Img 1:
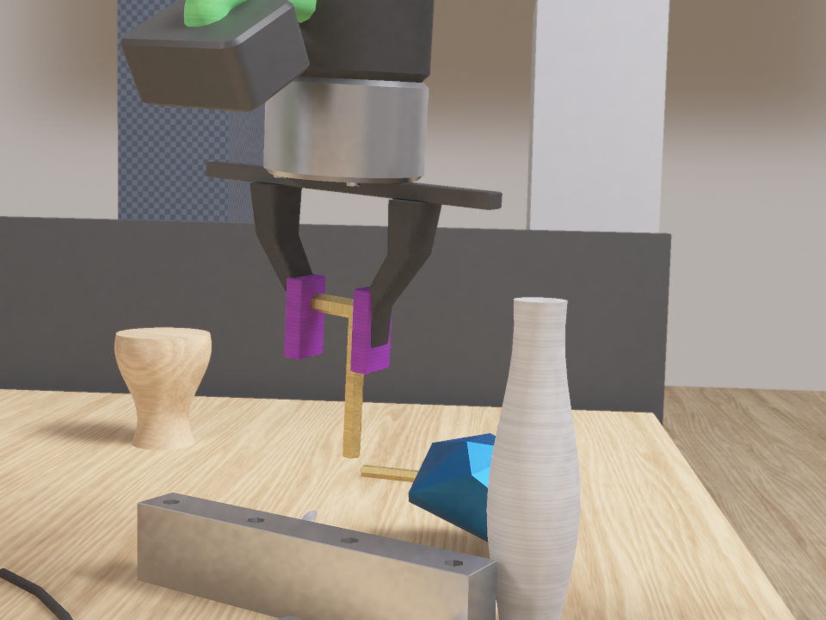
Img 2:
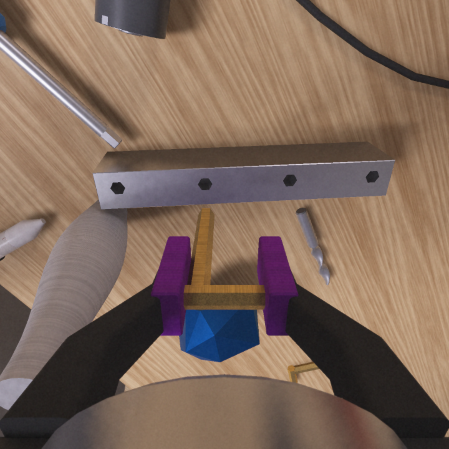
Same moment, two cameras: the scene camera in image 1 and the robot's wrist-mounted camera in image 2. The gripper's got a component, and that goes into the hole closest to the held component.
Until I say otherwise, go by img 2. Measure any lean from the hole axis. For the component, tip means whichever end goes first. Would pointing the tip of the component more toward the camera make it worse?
No

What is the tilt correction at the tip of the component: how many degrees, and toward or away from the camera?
3.4° toward the camera

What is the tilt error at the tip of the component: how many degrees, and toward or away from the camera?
3.4° away from the camera

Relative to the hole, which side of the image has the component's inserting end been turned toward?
Right
